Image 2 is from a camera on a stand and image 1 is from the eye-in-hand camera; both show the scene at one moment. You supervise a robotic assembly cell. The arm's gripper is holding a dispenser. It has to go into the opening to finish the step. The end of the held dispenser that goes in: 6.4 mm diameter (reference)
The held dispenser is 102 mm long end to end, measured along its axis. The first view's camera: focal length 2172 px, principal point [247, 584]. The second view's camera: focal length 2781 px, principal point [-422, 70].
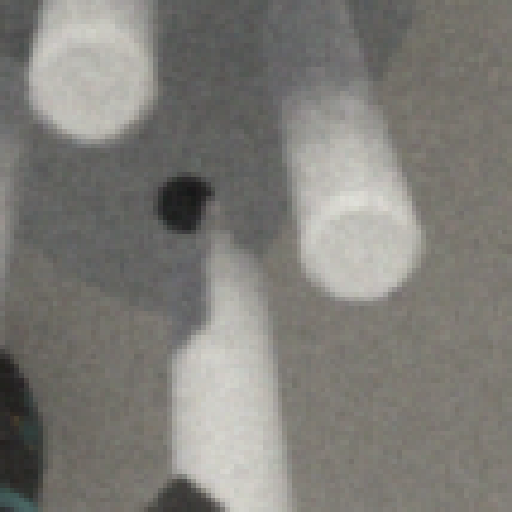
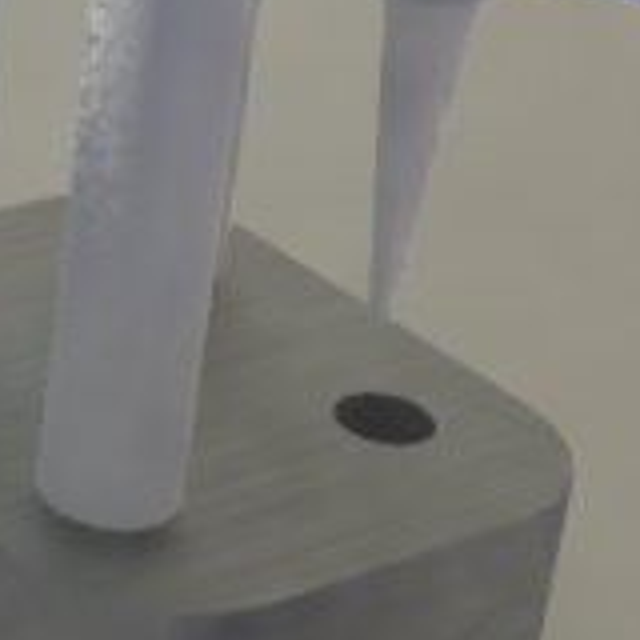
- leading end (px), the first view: [211, 203]
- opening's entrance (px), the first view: [185, 204]
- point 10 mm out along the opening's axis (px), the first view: [187, 233]
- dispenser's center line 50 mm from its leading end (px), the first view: [224, 378]
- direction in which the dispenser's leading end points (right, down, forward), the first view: [-0.04, -0.47, 0.88]
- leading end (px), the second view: [377, 320]
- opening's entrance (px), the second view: [384, 418]
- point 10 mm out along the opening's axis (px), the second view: [405, 294]
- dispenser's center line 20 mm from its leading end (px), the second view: [420, 62]
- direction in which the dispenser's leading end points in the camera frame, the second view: [-0.03, 0.91, 0.41]
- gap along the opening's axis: 0.6 cm
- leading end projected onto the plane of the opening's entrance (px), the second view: [365, 393]
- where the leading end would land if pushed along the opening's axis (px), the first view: [210, 186]

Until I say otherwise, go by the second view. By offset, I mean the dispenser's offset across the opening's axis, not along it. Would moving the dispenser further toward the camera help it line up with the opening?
Yes
